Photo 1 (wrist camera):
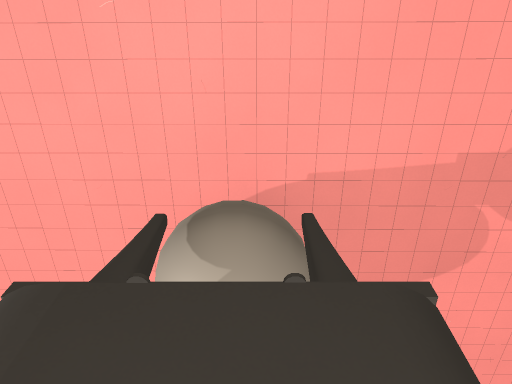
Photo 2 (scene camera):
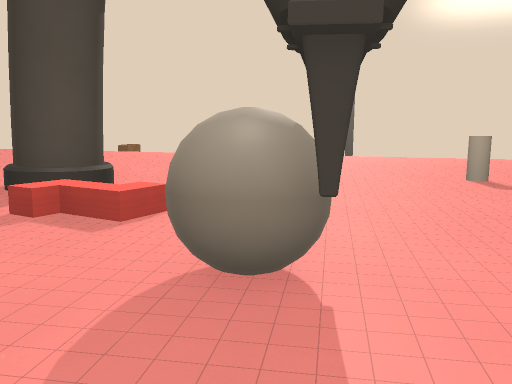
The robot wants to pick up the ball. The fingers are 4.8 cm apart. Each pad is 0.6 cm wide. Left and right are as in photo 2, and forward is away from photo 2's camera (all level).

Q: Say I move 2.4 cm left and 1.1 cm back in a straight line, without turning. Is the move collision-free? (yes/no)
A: no
